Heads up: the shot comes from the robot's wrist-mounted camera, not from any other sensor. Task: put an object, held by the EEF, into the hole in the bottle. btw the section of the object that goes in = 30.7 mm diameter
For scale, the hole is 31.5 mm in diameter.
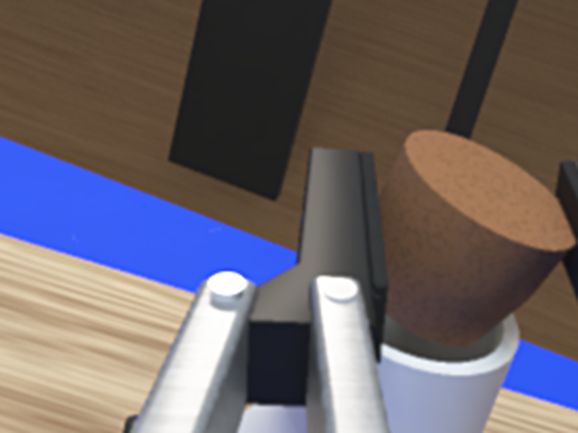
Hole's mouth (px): (419, 304)
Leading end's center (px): (421, 298)
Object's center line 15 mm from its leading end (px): (462, 232)
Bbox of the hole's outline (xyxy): [334, 254, 503, 362]
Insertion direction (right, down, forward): [-0.24, 0.88, 0.40]
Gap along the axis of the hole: 0.3 cm
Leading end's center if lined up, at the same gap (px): (423, 292)
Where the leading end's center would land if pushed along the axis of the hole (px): (416, 310)
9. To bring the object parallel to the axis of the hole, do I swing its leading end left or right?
Right
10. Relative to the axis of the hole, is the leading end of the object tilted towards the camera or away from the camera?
Towards
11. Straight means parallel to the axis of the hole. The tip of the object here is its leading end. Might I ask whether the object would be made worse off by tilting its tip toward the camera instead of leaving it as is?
Yes
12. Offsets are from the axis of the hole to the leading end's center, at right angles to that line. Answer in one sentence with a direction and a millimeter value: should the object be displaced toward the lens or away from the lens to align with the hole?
It should be displaced 2 mm away from the lens.
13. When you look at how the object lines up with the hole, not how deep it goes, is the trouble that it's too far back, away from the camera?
No
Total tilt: 11.9°
